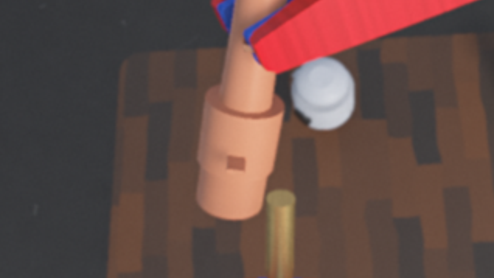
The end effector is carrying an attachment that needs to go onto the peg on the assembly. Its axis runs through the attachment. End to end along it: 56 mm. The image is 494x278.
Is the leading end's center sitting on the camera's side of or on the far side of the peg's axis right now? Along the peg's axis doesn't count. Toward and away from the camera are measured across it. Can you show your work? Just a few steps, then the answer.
Leading end at (229,201), peg at (280,198)
Gap along the axis ≈ 3.1 mm
Pushed straight on, it lands at (229,213)
Its miss has a component of 14.6 px towards the camera
Scale that way ≈ 3.06 px/mm
Offset = 14.6 / 3.06 = 4.8 mm
Answer: camera's side
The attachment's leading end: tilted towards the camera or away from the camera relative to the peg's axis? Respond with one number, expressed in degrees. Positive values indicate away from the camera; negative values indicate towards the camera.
-4
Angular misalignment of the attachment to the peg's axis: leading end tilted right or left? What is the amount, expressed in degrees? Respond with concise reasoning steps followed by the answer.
Leading end at (229,201)
30 mm back along its center line: (251,60)
If it were straight, that would be at (223,64)
The difference has a component of 27.6 px right
At about 5.73 px/mm, that's 27.6 / 5.73 = 4.8 mm
Its tail end leans asin(4.8 / 30) = 9° that way, so its leading end points left
Answer: 9 degrees left
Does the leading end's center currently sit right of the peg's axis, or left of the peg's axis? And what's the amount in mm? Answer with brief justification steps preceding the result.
Leading end at (229,201), peg at (280,198)
Gap along the axis ≈ 3.1 mm
Pushed straight on, it lands at (229,213)
Its miss has a component of 51.4 px left
Scale that way ≈ 4.97 px/mm
Offset = 51.4 / 4.97 = 10.3 mm
Answer: 10.3 mm left
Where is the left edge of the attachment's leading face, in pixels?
(196,197)
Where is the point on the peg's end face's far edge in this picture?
(280,189)
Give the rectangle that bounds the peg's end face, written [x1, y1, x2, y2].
[266, 189, 294, 206]
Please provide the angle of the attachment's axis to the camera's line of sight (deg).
57
